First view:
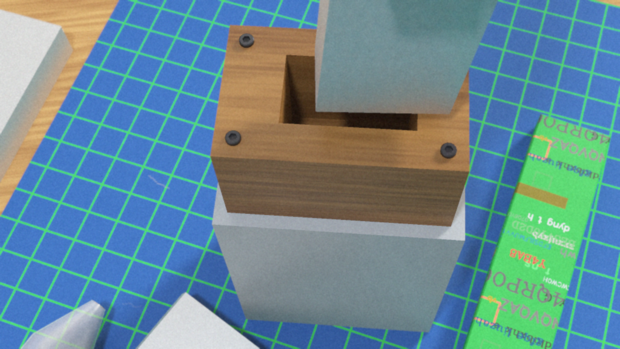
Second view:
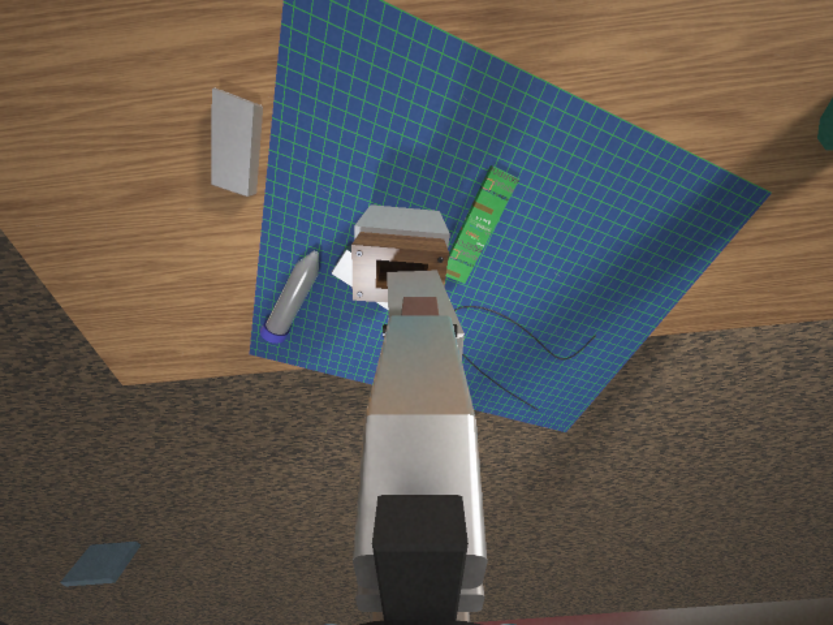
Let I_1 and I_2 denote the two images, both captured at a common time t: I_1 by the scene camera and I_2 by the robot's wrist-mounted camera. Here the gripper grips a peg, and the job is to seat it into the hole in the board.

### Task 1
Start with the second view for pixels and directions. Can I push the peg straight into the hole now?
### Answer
No. Swing the peg's back end 5 deg left, pivoting on its tip. Turn it 5 deg clockwise, as seen from its back end. Move the peg 7.9 mm left and 1.9 mm toward the camera. Then guide it straight in.
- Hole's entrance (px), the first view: (350, 91)
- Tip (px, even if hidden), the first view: (380, 82)
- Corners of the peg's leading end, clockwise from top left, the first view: (319, 53), (438, 56), (443, 112), (320, 109)
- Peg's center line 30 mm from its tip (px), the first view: (398, 13)
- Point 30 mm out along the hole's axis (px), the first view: (351, 25)
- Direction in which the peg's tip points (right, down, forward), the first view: [-0.05, 0.43, 0.90]
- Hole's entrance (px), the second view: (401, 276)
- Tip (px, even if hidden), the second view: (412, 283)
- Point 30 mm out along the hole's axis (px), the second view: (400, 293)
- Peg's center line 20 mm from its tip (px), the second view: (414, 295)
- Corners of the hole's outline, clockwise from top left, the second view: (376, 259), (428, 263), (425, 291), (375, 288)
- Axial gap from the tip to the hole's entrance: 8.0 mm
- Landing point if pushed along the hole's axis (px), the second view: (412, 279)
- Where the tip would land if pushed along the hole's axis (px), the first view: (379, 98)

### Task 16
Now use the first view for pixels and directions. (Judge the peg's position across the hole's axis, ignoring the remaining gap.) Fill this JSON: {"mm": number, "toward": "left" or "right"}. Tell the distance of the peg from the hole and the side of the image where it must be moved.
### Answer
{"mm": 8.0, "toward": "left"}

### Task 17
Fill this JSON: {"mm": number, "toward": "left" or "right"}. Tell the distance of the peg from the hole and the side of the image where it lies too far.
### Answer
{"mm": 8.0, "toward": "right"}

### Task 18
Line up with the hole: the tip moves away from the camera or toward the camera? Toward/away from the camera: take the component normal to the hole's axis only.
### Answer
Away

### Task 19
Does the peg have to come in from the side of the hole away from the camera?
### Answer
No

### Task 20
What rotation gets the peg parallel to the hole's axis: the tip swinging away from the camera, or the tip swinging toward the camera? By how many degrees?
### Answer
0 deg
